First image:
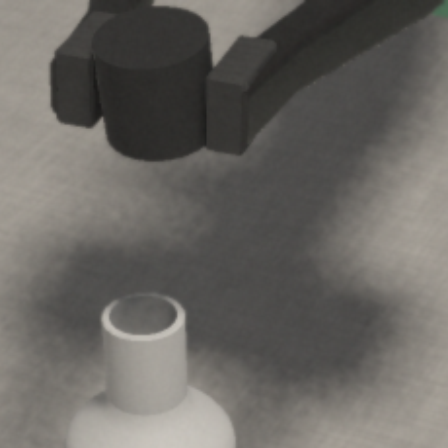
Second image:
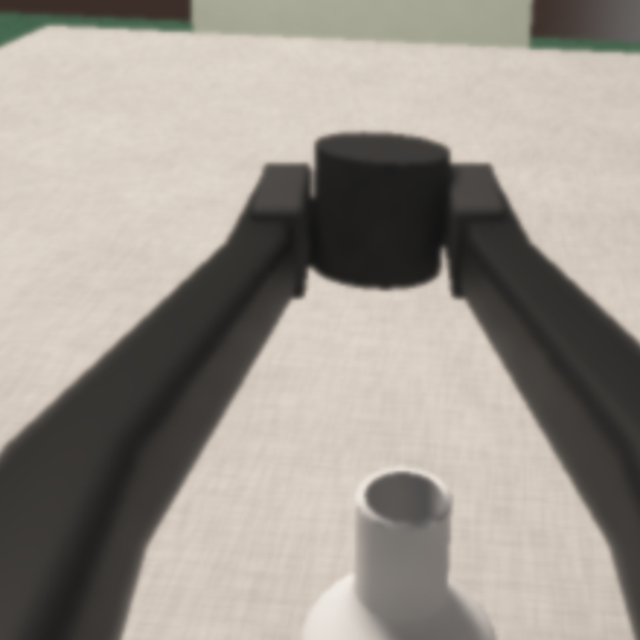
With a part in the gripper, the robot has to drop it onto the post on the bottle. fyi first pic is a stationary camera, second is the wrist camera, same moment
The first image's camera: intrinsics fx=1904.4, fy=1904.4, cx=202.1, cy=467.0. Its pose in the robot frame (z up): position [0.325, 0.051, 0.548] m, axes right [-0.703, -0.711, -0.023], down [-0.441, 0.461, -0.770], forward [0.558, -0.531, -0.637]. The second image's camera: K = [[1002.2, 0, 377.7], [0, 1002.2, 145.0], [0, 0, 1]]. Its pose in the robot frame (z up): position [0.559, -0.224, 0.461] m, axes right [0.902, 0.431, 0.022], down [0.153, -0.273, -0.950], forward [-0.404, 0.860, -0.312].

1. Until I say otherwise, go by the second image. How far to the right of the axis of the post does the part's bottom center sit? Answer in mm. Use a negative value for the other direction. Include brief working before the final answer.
Bottom at (374, 266), post at (403, 496)
Gap along the axis ≈ 34.7 mm
Pushed straight on, it lands at (369, 494)
Its miss has a component of 34.4 px to the left
Scale that way ≈ 7.22 px/mm
Offset = 34.4 / 7.22 = 4.8 mm
Answer: -4.8
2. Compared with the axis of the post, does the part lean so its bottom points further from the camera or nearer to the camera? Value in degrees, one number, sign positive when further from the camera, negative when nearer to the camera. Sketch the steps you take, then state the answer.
Bottom at (374, 266)
10 mm back along its center line: (379, 191)
If it were straight, that would be at (376, 193)
The difference has a component of 2.6 px further from the camera
At about 2.85 px/mm, that's 2.6 / 2.85 = 0.9 mm
Its top leans asin(0.9 / 10) = 5° that way, so its bottom points nearer to the camera
Answer: -5
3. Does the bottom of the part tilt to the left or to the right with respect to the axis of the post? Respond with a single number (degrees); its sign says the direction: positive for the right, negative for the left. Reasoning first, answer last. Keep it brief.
Bottom at (374, 266)
10 mm back along its center line: (379, 191)
If it were straight, that would be at (376, 193)
The difference has a component of 3.4 px to the right
At about 7.99 px/mm, that's 3.4 / 7.99 = 0.4 mm
Its top leans asin(0.4 / 10) = 2° that way, so its bottom points to the left
Answer: -2
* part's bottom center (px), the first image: (162, 129)
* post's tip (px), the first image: (143, 315)
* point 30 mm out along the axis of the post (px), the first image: (134, 152)
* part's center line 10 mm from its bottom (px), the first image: (155, 71)
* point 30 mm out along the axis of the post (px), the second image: (410, 301)
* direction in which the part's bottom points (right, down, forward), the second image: [-0.07, 0.97, 0.22]
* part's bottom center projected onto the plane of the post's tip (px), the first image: (170, 321)
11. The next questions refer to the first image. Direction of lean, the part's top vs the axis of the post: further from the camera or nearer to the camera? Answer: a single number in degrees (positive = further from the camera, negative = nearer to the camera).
-4
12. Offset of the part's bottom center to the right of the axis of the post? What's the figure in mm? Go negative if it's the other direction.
+4.4
